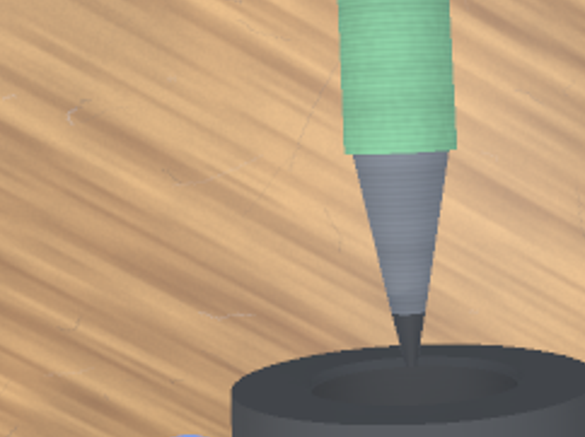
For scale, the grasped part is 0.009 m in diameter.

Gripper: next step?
It's lined up and straight, so guide it straight in.
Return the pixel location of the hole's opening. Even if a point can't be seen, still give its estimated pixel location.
(414, 378)
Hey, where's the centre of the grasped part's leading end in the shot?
(411, 366)
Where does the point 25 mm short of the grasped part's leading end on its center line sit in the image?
(395, 45)
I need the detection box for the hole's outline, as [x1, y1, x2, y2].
[311, 358, 517, 403]
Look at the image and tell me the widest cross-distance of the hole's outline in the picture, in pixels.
205 px
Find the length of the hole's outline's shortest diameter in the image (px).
45 px
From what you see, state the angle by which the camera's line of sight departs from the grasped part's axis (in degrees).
79 degrees
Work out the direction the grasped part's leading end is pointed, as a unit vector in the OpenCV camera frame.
[0.05, 0.99, -0.12]
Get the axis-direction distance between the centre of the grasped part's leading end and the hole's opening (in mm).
0.6 mm
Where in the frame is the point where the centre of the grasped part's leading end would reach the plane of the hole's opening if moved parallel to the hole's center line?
(411, 373)
